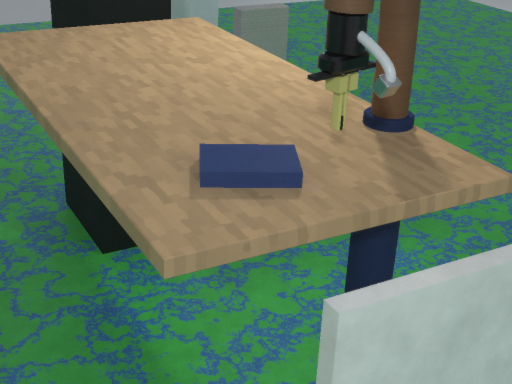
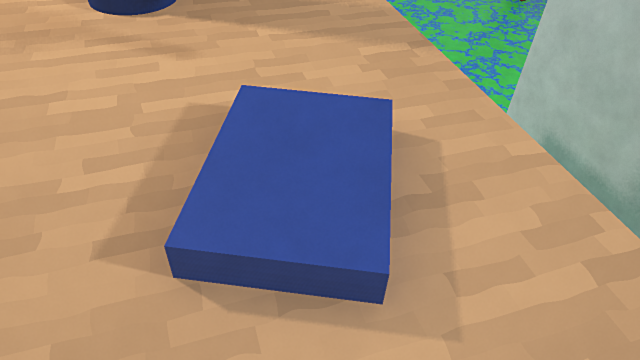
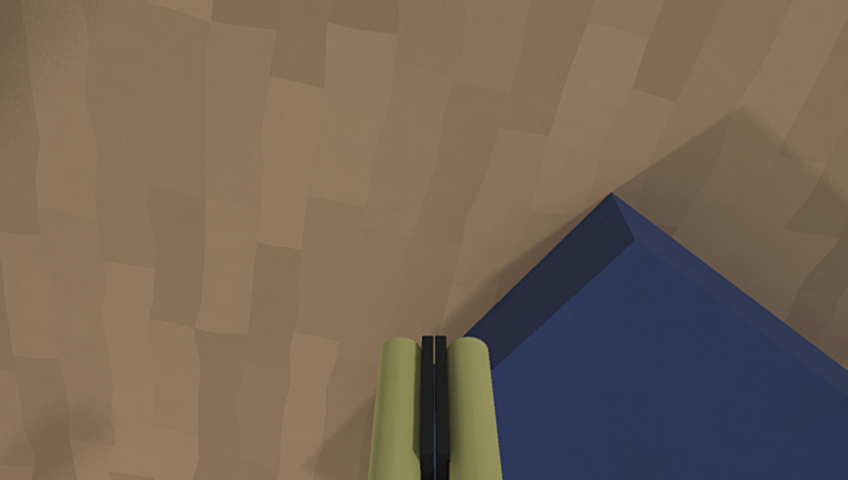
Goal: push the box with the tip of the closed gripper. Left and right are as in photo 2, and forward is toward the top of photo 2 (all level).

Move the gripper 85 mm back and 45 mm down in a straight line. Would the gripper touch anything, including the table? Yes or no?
No
